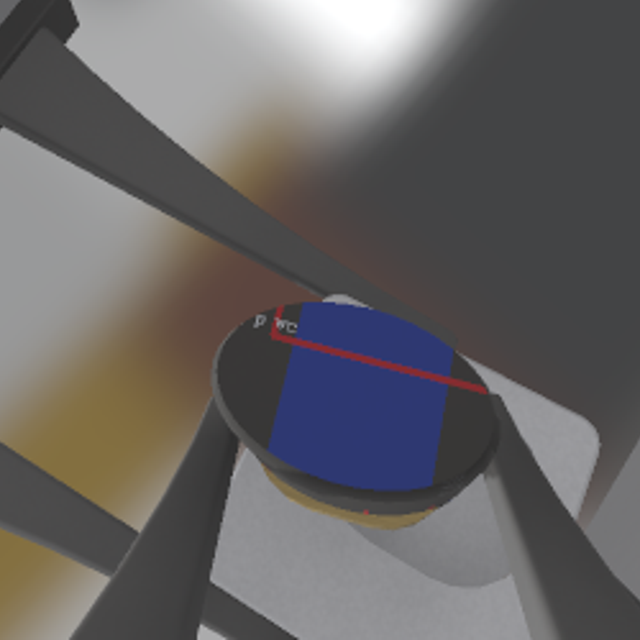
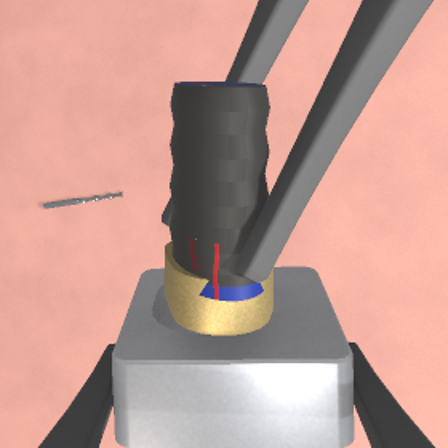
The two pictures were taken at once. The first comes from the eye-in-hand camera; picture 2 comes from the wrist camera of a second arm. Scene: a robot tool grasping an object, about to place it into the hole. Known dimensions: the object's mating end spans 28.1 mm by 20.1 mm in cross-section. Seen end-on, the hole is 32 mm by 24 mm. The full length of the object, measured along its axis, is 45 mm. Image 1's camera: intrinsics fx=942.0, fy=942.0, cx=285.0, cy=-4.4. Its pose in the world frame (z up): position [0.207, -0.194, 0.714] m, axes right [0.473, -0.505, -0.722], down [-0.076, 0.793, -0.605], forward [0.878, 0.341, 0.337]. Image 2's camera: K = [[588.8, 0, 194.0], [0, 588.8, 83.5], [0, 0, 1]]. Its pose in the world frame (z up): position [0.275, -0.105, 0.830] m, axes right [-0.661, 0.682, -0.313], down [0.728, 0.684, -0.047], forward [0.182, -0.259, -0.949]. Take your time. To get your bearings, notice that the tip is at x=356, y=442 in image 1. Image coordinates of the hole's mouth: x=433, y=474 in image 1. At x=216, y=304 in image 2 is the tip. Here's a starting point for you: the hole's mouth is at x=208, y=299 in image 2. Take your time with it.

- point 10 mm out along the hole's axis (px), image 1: x=437, y=464
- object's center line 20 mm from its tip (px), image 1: x=354, y=423
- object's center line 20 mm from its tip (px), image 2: x=217, y=206
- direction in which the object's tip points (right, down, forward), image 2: [-0.01, 1.00, 0.04]
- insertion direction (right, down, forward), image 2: [0.03, 1.00, 0.06]
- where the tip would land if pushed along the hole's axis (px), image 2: x=216, y=323
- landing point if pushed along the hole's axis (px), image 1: x=356, y=447
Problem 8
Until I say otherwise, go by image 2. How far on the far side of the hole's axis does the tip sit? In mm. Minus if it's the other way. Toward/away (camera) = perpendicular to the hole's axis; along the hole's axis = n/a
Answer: -11
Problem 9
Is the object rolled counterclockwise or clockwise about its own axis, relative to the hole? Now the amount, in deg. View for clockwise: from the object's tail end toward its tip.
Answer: 14° counterclockwise
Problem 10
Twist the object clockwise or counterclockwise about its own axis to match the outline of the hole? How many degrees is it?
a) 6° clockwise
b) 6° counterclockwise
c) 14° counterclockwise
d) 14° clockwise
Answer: d
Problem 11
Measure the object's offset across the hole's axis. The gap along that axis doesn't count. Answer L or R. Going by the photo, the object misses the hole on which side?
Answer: R
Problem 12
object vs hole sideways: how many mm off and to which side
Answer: 2 mm, right
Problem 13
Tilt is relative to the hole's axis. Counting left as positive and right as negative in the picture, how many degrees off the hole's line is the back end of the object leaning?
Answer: -2°
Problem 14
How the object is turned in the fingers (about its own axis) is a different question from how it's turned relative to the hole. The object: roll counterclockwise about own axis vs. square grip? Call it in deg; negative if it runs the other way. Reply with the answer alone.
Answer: -15
